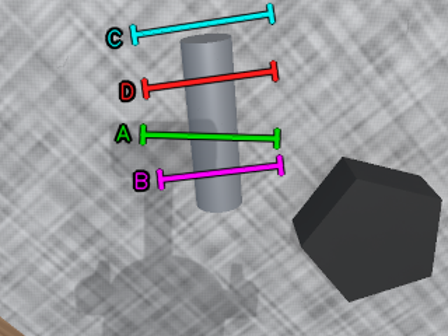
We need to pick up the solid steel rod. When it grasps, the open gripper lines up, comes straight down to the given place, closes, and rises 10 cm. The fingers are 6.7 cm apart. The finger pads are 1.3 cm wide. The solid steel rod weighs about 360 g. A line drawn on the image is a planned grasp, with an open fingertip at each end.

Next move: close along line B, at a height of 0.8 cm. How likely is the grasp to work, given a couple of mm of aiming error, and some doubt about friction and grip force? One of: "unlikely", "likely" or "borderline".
likely
